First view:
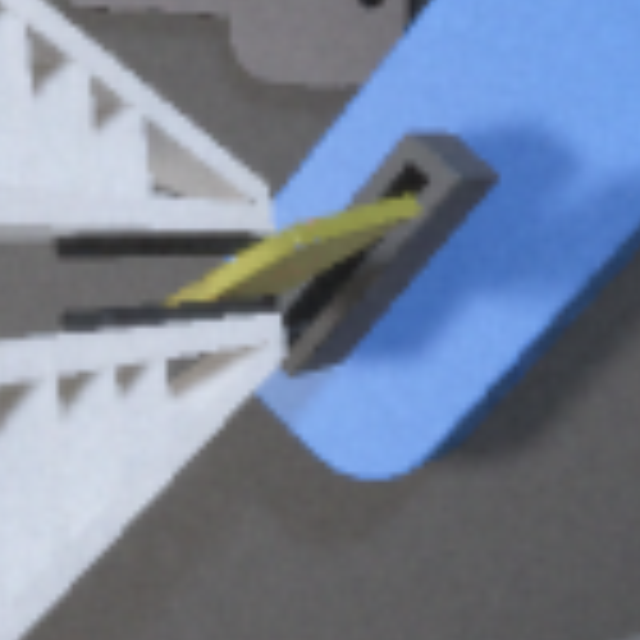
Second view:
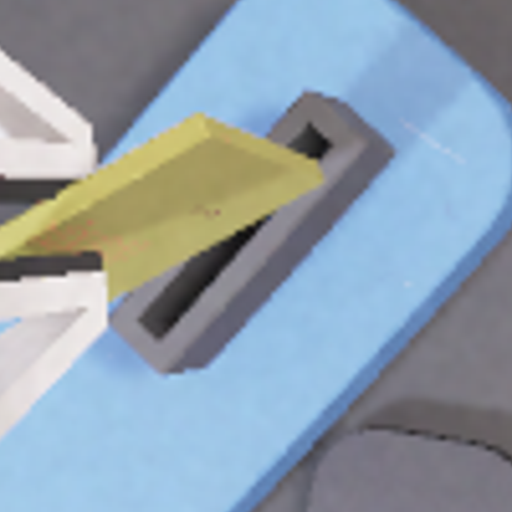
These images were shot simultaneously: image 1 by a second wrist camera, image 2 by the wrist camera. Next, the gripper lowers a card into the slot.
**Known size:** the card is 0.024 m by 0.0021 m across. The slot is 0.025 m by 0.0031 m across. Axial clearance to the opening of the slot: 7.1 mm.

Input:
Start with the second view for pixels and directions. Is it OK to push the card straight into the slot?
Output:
No. Tilt the card's tail end 3° down in the image, pivoting on its leading end. Twist it 19° counterclockwise, as seen from its tail end. Then guide it straight in.

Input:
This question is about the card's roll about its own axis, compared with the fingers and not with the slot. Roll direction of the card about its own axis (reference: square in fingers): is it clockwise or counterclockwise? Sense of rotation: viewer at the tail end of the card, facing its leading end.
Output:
counterclockwise

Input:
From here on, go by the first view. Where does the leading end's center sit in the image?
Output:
[323, 258]

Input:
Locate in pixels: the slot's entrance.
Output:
[347, 257]

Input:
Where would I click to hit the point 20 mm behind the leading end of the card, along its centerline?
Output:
[245, 282]

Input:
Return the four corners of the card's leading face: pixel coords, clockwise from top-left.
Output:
[231, 302], [412, 194], [423, 211], [240, 319]

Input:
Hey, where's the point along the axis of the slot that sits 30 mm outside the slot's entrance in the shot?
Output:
[224, 273]

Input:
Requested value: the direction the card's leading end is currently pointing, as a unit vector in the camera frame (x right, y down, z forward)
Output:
[0.48, -0.14, 0.86]

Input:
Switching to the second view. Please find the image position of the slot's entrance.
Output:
[233, 234]

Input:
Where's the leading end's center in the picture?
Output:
[207, 235]

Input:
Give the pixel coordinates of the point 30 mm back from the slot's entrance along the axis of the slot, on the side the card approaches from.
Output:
[122, 227]

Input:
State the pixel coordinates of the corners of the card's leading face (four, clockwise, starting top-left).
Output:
[92, 286], [316, 161], [326, 181], [102, 306]

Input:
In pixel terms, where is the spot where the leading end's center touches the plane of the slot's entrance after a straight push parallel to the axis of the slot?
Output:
[230, 236]

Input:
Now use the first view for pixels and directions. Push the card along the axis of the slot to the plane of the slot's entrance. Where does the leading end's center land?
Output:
[350, 255]

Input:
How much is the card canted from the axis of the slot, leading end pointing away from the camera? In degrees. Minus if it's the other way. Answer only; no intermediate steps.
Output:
1
